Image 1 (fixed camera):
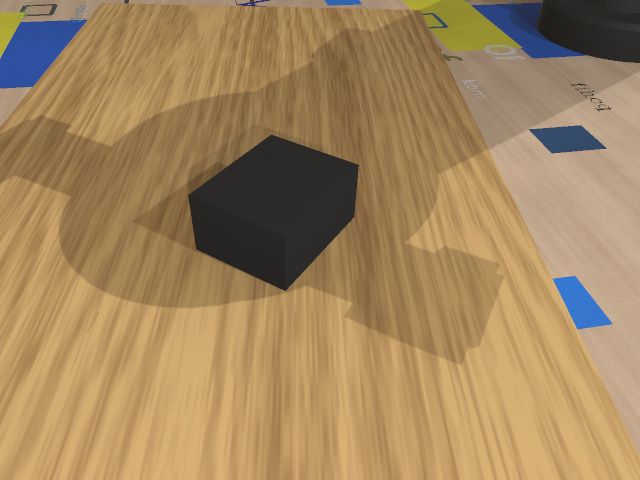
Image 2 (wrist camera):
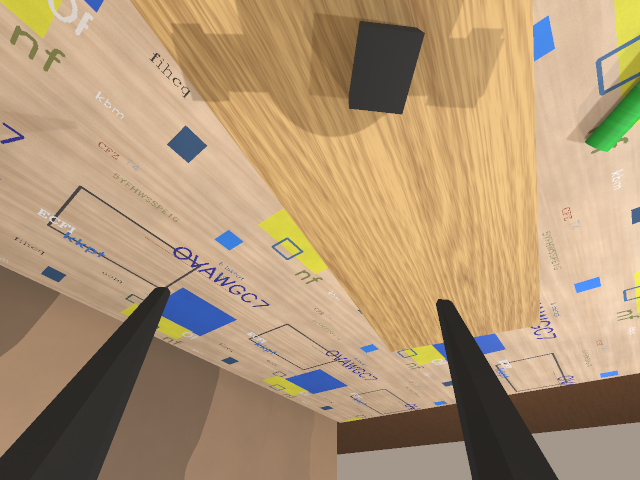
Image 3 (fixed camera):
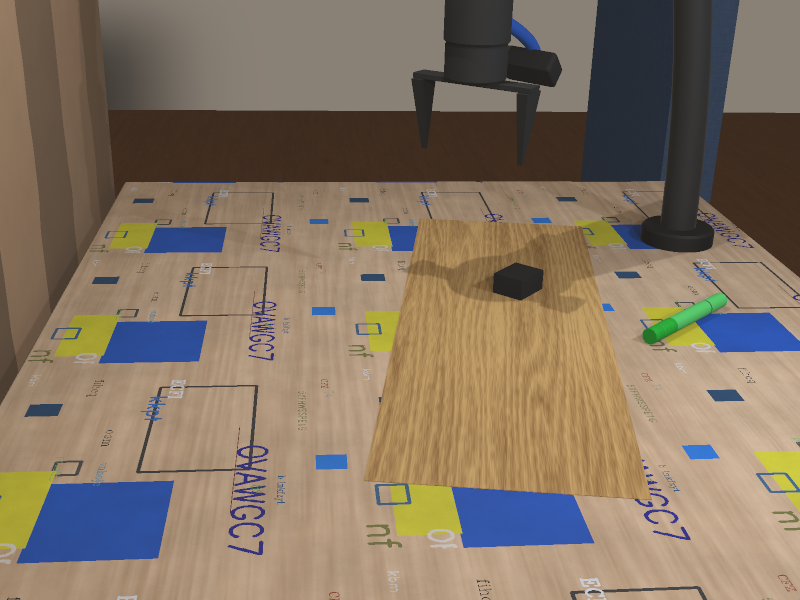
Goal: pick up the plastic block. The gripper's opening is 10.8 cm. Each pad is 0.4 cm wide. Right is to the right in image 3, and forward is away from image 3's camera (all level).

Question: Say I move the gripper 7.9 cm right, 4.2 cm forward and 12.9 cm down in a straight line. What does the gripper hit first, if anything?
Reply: Nothing
